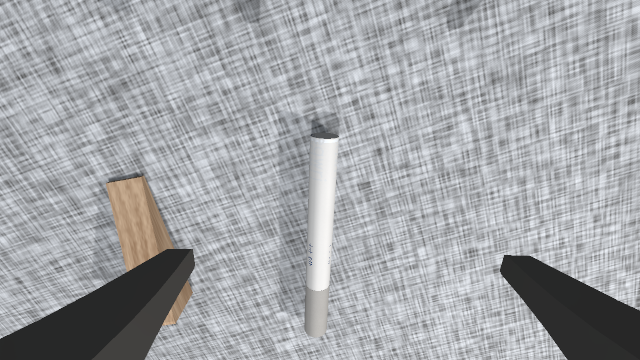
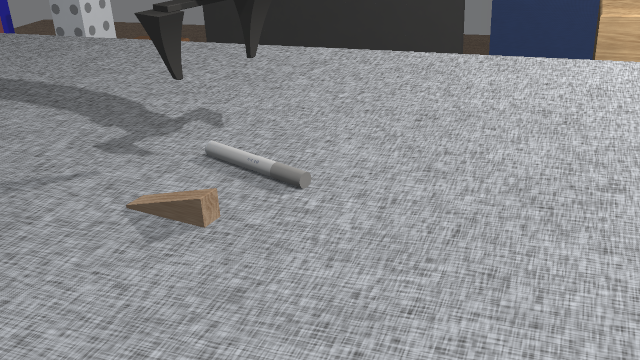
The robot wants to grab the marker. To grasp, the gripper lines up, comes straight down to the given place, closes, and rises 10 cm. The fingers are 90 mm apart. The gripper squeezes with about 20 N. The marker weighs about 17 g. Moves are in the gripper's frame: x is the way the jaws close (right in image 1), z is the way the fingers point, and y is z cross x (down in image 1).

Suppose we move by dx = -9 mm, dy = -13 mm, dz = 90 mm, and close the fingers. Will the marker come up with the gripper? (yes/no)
yes

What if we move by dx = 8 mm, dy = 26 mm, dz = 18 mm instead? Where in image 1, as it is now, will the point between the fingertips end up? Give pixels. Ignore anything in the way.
(360, 287)

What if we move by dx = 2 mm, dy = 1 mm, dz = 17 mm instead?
(349, 233)
